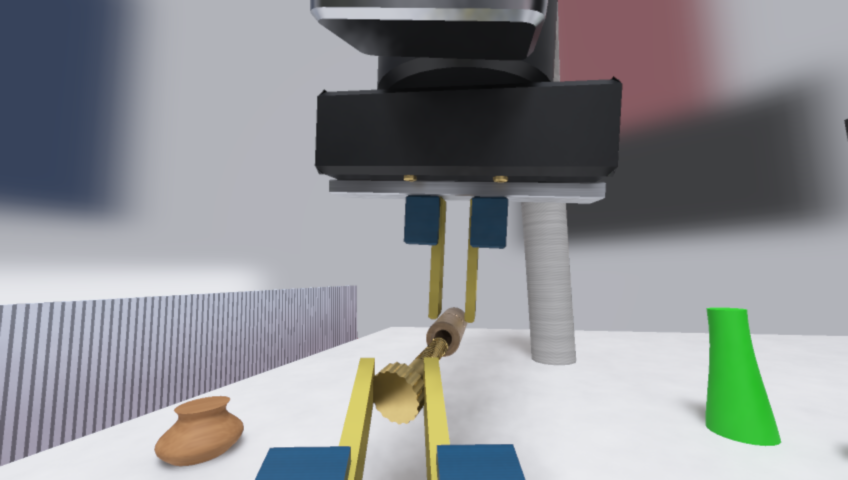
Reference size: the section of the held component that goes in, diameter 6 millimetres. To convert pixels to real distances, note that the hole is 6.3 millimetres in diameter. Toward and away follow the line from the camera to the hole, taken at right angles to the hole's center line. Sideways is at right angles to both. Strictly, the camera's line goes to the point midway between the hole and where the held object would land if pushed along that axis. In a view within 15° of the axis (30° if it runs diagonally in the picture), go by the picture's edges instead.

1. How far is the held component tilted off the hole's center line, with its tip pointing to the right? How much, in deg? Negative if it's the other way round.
6
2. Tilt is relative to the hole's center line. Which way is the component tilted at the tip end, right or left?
Right
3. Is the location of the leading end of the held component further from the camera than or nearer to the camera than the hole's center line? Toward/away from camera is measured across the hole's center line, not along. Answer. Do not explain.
further
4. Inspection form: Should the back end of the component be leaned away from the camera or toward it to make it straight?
The back end should be leaned 18° toward the camera.
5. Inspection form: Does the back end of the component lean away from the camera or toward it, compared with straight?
The back end leans 18° away from the camera.
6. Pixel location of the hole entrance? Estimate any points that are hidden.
(442, 339)
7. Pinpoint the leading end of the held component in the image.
(440, 345)
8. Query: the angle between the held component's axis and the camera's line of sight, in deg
35 degrees
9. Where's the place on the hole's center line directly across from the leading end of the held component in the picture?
(441, 341)
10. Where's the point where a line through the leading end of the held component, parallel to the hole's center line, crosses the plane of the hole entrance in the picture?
(441, 343)
